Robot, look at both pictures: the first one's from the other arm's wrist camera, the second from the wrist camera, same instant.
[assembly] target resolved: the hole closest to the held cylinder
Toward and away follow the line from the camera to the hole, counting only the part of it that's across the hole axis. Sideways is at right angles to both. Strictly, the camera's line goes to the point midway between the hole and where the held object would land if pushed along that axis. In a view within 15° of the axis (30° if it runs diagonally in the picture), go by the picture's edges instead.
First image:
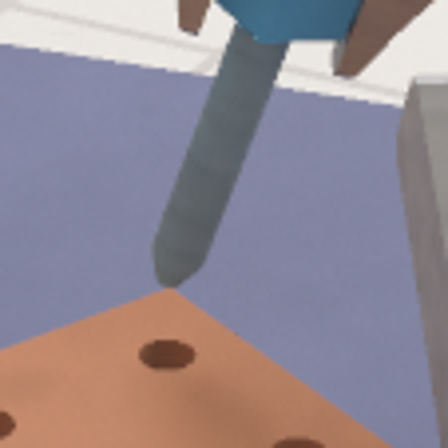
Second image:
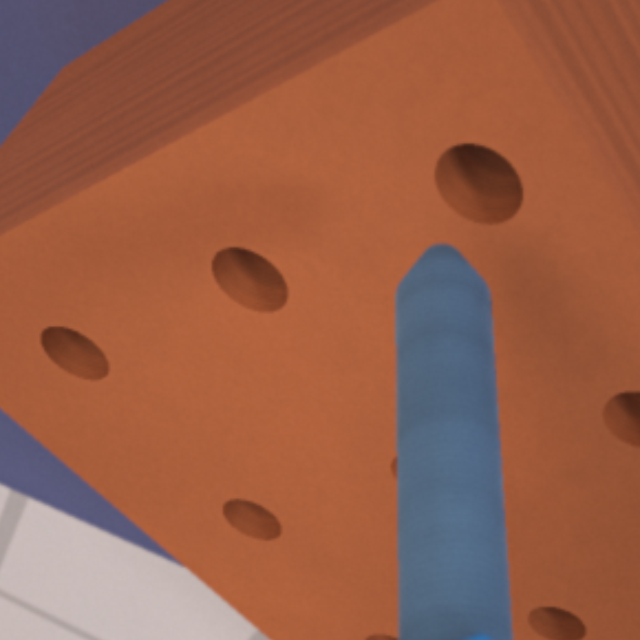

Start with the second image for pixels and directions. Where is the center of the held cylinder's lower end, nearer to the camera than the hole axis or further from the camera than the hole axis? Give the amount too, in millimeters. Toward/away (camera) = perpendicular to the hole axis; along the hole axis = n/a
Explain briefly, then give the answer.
The second image: tip at (442, 259), hole at (478, 185)
The first image: tip at (167, 281), hole at (167, 355)
Let g be the gap along the axis, d the offset away from the second image's camera, and s the offset to the right in the second image
s ≈ -0.2 mm
In the second image it looks 6.2 mm out along the axis: 0.65 g + 0.76 d = 6.2
In the first image it looks 9.5 mm out along the axis: 0.85 g - 0.5 d - 0.19 s = 9.5
Solving: g = 10.6 mm, d = -0.9 mm
Answer: nearer, 0.9 mm
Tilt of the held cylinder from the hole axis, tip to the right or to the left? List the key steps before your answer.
Tip at (442, 259)
30 mm back along its center line: (453, 576)
If it were straight, that would be at (305, 555)
The difference has a component of 141.7 px to the right
At about 15.32 px/mm, that's 141.7 / 15.32 = 9.2 mm
Its back end leans asin(9.2 / 30) = 18° that way, so its tip points to the left
Answer: left
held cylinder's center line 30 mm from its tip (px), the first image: (242, 85)
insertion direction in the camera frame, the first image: [0.02, 0.89, 0.45]
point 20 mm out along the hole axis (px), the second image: (402, 350)
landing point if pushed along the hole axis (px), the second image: (480, 175)
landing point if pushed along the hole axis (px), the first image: (168, 351)
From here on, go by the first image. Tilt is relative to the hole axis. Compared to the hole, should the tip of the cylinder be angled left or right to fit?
Right.
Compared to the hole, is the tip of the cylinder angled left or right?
Left.
